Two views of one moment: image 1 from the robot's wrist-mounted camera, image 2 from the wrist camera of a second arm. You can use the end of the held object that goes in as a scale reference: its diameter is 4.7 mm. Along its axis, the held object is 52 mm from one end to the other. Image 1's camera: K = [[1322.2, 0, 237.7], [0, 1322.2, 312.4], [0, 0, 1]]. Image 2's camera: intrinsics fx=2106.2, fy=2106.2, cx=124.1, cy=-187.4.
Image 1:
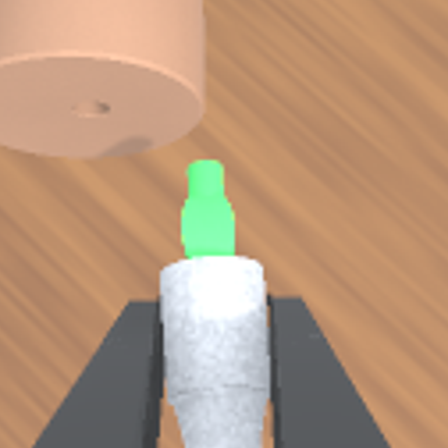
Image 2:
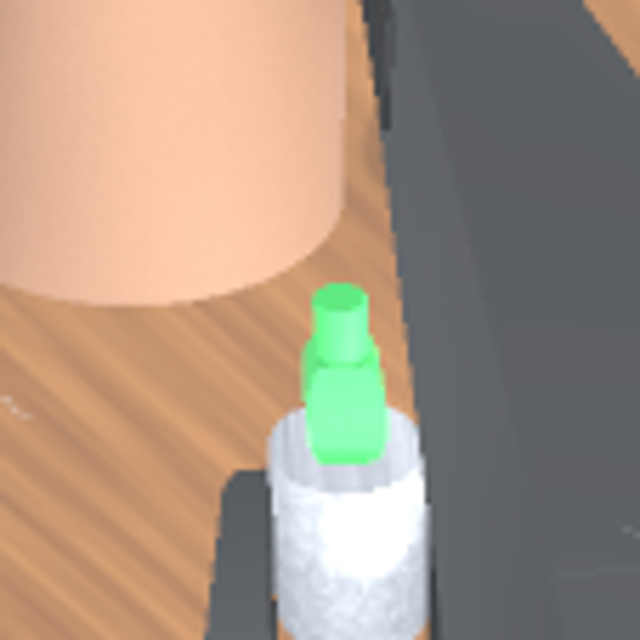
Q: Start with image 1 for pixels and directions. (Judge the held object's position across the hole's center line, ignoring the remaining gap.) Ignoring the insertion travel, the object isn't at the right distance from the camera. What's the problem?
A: It's too close to the camera.
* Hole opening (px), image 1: (91, 109)
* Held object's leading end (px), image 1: (204, 166)
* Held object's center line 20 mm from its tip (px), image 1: (214, 310)
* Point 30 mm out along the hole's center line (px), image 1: (89, 322)
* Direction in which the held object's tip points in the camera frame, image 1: [-0.07, -0.96, 0.27]
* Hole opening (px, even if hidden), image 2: (156, 201)
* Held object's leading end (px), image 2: (340, 297)
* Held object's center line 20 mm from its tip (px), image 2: (348, 496)
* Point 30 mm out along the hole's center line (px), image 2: (162, 502)
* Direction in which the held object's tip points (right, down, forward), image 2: [-0.07, -0.94, -0.33]
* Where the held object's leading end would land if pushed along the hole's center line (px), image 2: (341, 203)
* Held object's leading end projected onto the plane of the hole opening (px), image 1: (203, 104)
